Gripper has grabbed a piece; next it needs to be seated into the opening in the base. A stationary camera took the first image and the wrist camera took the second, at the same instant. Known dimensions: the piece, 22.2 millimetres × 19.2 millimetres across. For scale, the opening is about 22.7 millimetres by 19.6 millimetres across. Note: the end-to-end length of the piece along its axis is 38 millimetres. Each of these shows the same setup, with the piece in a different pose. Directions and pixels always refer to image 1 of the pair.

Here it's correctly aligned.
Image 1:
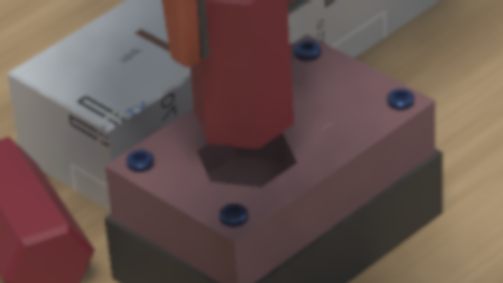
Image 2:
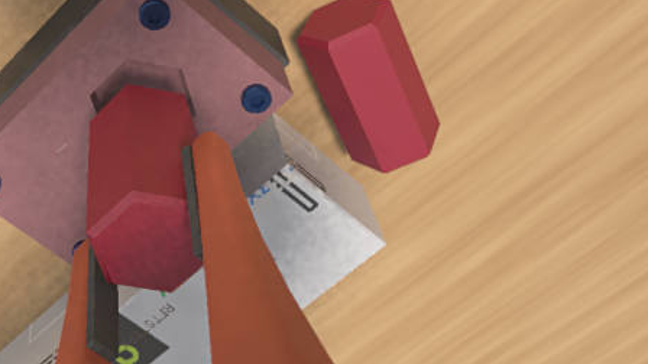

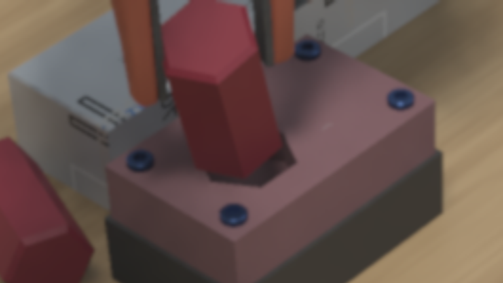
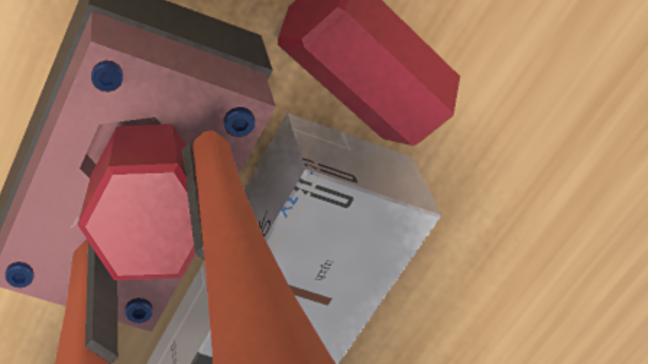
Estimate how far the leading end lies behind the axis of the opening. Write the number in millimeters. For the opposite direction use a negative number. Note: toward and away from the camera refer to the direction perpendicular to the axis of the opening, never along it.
+0.5

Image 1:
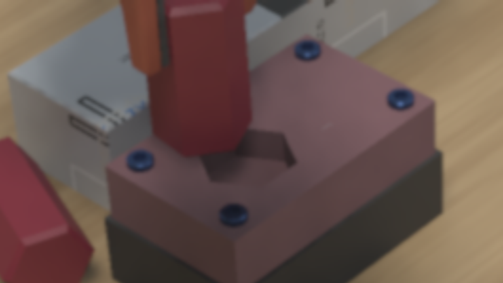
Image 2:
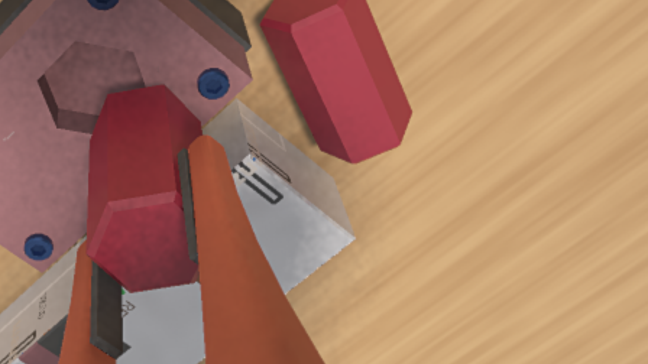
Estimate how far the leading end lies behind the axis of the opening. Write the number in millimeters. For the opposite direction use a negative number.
+8.7

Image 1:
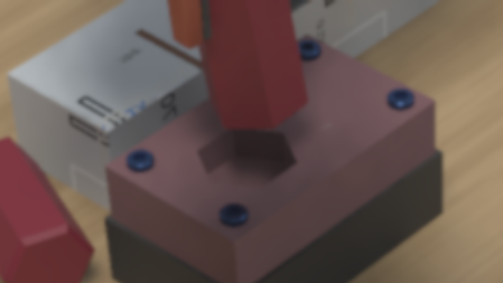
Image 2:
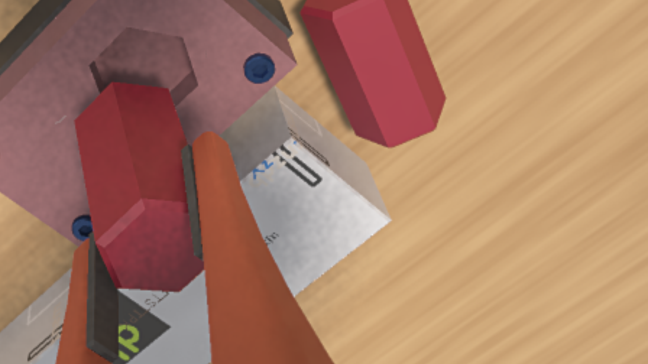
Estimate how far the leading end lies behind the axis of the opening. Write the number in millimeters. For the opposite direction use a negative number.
+5.7

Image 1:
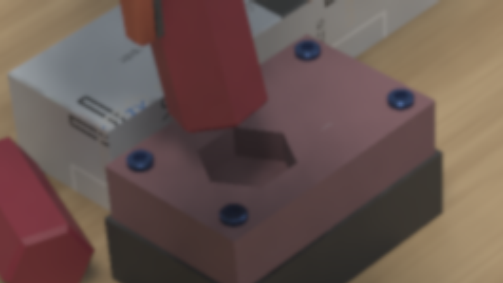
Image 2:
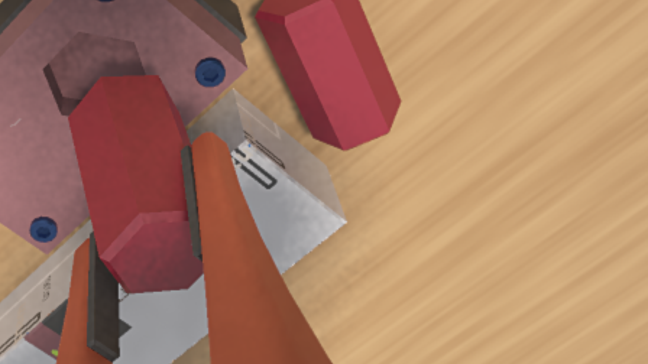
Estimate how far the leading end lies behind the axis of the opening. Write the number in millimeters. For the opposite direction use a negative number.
+1.6

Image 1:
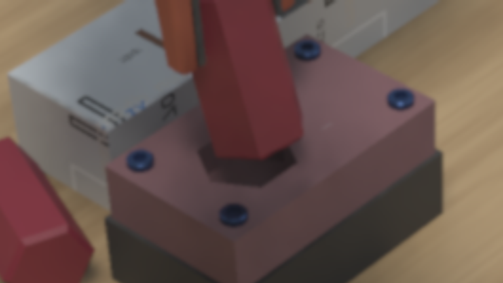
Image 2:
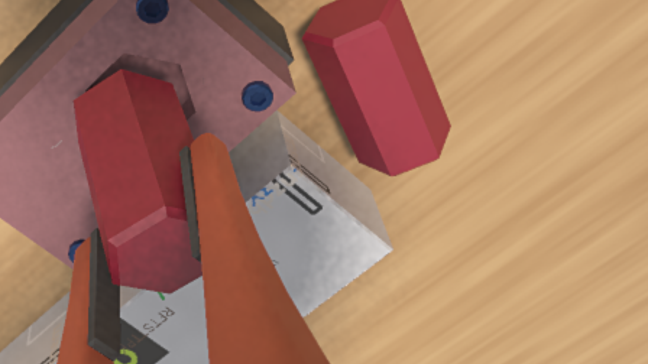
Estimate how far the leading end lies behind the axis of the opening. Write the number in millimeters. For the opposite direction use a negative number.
-1.4
